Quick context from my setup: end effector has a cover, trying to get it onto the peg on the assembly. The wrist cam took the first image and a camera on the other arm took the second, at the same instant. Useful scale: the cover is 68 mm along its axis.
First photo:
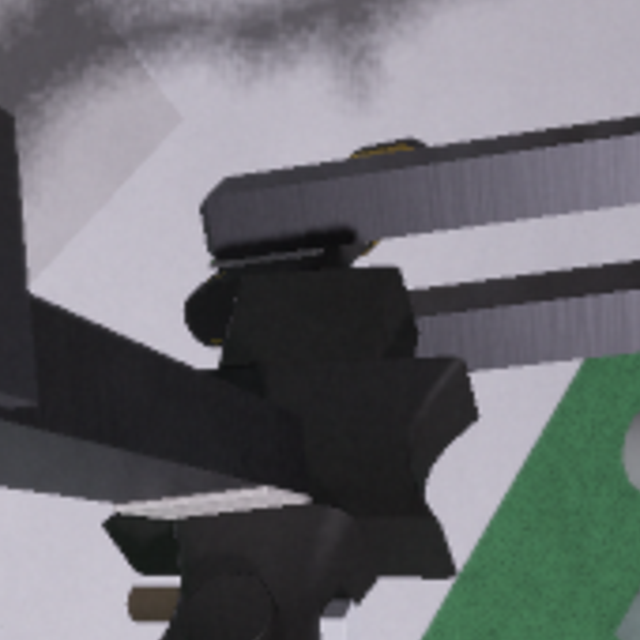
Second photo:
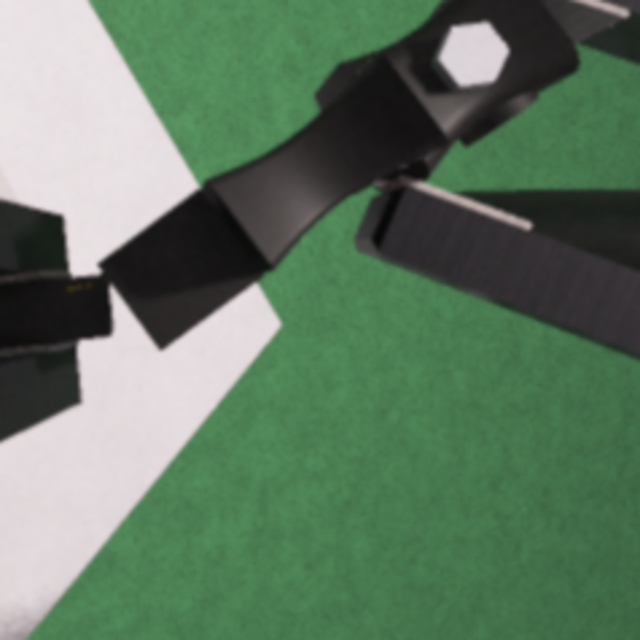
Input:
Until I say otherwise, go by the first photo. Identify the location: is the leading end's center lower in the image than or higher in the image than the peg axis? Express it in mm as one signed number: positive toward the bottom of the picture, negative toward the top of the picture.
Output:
-4
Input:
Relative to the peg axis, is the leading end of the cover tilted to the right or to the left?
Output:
left
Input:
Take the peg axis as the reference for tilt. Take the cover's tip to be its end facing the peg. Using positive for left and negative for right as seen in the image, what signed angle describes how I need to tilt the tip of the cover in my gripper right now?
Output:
-3°
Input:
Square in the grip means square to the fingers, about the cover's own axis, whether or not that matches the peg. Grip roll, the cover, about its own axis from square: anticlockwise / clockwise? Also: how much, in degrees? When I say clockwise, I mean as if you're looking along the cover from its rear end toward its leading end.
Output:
clockwise, 11°
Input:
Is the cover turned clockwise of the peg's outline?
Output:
Yes.
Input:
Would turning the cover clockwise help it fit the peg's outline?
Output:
No.
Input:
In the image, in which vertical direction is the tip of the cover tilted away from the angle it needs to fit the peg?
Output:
Up
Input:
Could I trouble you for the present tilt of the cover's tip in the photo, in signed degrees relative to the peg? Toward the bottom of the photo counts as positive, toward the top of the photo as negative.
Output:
-30°
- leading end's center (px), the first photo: (331, 305)
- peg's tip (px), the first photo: (241, 312)
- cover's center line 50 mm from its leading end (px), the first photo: (268, 587)
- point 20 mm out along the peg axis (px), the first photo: (198, 353)
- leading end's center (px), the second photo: (129, 308)
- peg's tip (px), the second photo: (108, 304)
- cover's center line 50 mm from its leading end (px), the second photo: (400, 109)
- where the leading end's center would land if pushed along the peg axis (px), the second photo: (102, 311)
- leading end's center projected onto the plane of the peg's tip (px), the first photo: (337, 298)
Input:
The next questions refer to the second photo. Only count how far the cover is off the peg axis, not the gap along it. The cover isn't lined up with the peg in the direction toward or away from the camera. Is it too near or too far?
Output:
Too near
